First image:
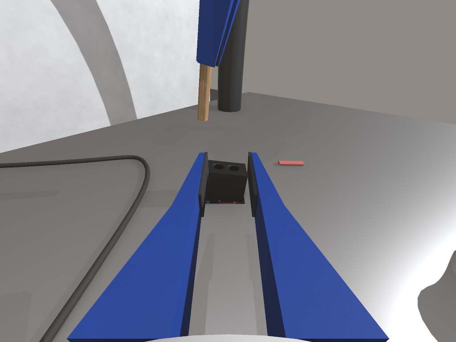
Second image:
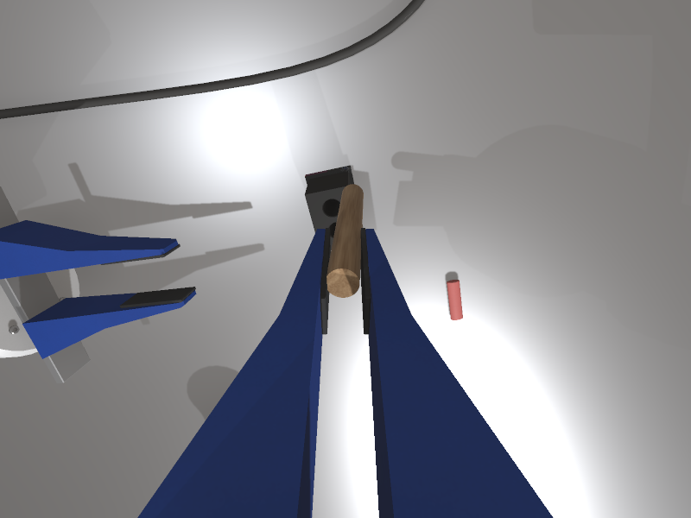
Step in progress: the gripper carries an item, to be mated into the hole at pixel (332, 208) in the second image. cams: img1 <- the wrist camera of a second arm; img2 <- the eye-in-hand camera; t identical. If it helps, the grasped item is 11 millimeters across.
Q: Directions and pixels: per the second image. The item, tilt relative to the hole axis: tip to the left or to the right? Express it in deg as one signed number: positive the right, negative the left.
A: 3
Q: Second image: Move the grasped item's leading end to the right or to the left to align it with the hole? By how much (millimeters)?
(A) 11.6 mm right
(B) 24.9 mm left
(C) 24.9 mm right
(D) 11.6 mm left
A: D
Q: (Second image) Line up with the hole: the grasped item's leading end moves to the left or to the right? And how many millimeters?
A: Left, 11.6 mm
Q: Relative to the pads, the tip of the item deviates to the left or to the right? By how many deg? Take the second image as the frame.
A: Right, 3°
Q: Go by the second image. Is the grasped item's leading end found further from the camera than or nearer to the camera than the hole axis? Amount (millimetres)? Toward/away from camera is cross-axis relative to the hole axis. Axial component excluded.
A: Nearer, 24.9 mm
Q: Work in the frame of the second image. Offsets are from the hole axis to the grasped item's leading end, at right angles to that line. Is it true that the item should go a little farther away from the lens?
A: Yes
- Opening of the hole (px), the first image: (218, 166)
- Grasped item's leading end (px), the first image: (202, 119)
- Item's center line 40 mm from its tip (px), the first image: (205, 78)
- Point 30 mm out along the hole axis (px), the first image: (221, 140)
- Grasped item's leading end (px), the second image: (352, 194)
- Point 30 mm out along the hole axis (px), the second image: (330, 227)
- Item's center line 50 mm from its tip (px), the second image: (347, 236)
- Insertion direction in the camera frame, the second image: [0.00, -0.49, 0.87]
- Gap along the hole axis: 43.9 mm
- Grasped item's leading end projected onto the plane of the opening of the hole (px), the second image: (351, 170)
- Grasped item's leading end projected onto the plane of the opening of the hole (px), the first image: (199, 157)
